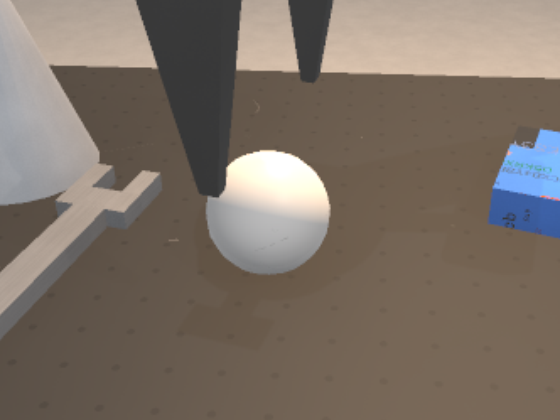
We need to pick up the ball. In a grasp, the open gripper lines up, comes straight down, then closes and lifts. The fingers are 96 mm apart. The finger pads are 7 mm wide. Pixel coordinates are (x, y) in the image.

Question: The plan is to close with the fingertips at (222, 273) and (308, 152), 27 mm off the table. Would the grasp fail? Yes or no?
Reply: No
